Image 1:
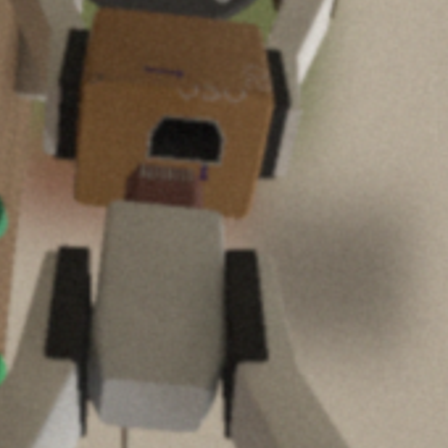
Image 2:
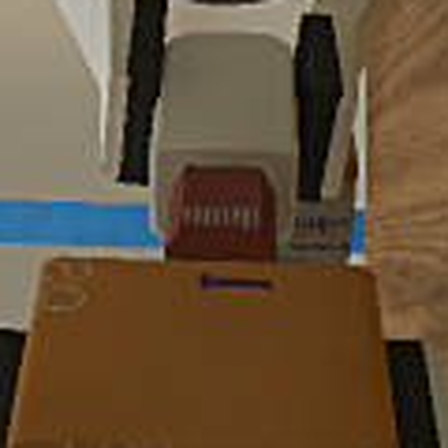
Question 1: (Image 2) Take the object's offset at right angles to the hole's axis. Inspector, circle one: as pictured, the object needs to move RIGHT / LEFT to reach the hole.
Left
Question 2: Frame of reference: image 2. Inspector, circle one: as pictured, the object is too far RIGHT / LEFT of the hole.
Right
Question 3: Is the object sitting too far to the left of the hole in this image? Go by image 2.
No
